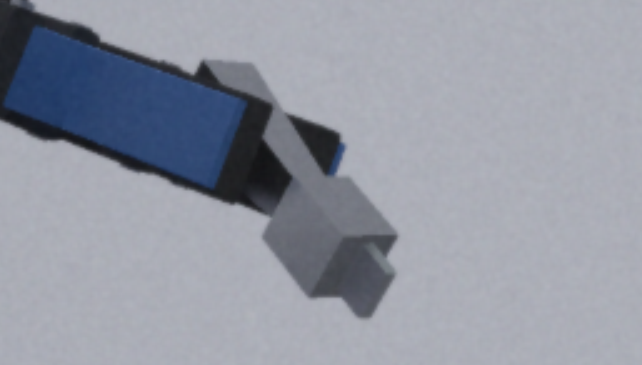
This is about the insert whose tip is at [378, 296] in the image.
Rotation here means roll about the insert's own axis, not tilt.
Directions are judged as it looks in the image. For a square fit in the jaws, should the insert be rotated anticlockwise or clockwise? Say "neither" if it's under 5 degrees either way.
clockwise
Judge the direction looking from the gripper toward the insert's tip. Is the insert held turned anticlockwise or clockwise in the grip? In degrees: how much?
16 degrees clockwise
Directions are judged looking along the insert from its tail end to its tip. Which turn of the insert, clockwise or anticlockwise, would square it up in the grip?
anticlockwise
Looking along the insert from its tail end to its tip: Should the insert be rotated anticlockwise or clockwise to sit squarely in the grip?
anticlockwise
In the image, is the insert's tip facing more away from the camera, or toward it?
toward
